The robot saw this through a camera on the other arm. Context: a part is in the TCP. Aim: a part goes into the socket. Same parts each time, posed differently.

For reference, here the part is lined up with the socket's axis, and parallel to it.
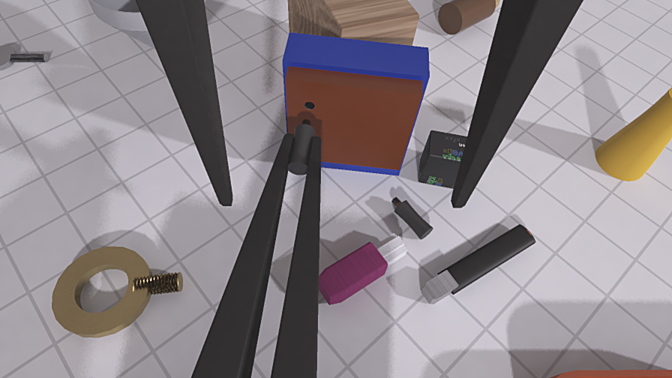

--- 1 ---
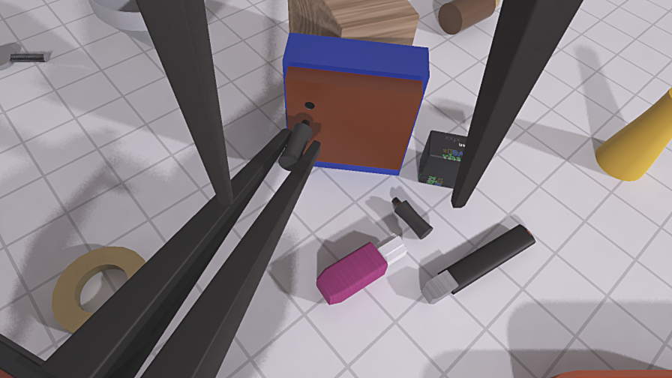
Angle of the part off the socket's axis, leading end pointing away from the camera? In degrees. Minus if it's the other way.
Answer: +4
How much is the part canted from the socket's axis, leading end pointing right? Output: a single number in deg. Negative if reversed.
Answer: +9
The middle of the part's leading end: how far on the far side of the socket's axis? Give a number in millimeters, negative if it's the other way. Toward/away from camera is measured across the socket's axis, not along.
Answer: +3
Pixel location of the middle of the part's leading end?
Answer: [306, 122]
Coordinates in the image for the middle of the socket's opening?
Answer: [309, 105]
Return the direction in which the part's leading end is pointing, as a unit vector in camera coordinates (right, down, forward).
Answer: [0.23, -0.76, 0.61]

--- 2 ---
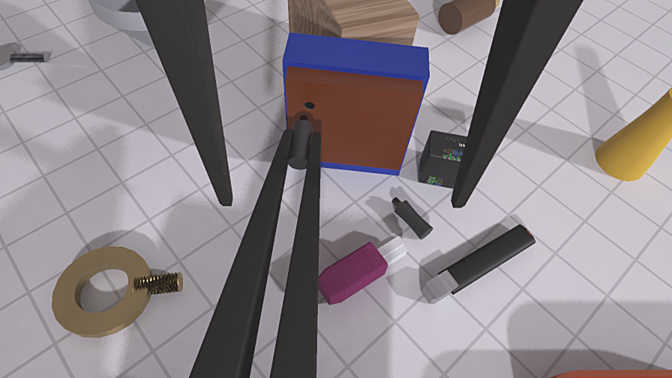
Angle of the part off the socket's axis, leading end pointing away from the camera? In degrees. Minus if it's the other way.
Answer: 0
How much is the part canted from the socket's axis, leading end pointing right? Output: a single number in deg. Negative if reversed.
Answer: -3
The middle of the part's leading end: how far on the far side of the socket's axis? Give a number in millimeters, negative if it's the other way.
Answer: +3
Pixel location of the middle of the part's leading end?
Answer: [304, 117]
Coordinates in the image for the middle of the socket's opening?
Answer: [309, 105]
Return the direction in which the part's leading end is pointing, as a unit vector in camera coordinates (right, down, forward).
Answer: [0.05, -0.84, 0.54]

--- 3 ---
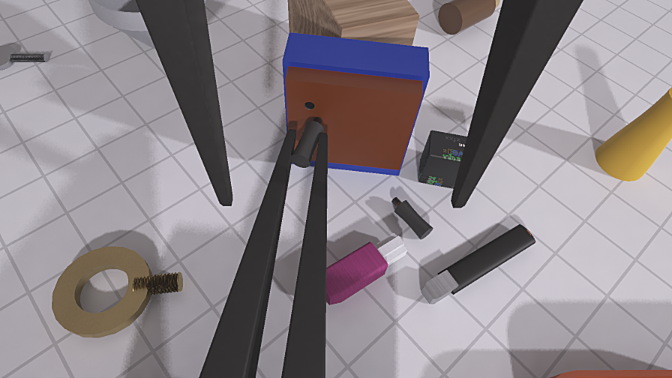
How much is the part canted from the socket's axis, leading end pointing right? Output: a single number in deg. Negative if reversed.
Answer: +11
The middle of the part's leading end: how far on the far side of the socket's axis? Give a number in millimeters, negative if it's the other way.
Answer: +8
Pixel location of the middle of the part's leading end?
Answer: [318, 119]
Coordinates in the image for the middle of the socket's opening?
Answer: [309, 105]
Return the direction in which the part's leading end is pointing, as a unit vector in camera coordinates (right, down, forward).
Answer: [0.29, -0.79, 0.54]

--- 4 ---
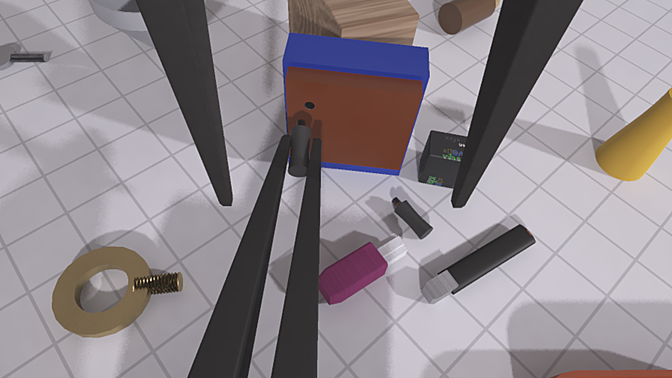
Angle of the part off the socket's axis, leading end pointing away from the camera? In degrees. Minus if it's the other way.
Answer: -3
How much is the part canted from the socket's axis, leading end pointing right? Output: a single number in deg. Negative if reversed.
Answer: -6
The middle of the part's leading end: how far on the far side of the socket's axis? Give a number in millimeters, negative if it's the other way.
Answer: 0
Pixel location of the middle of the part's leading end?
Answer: [301, 122]
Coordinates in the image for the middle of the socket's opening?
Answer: [309, 105]
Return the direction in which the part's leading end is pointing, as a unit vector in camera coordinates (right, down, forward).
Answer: [0.00, -0.87, 0.50]

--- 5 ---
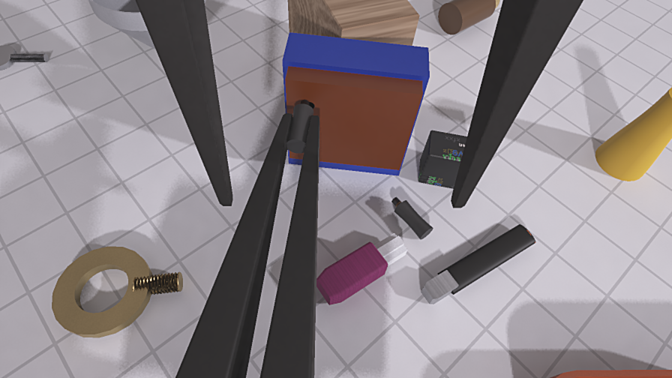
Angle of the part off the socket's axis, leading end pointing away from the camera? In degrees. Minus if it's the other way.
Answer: 0
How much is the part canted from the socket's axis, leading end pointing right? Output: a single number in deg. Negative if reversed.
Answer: 0
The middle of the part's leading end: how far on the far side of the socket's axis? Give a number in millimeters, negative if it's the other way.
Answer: -2
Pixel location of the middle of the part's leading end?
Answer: [305, 102]
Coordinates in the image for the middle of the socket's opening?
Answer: [309, 105]
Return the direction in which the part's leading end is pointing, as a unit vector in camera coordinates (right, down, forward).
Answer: [0.10, -0.83, 0.55]

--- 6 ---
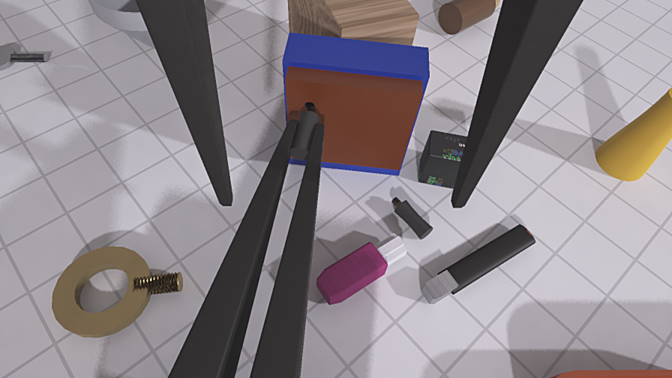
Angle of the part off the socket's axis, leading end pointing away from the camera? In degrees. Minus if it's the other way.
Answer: -3
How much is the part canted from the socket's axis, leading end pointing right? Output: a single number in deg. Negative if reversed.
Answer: +3
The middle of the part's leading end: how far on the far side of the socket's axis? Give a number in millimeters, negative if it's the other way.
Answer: 0
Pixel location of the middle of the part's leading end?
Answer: [311, 108]
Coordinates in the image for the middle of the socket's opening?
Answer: [309, 105]
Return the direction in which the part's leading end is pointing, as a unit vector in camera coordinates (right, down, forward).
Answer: [0.16, -0.84, 0.52]
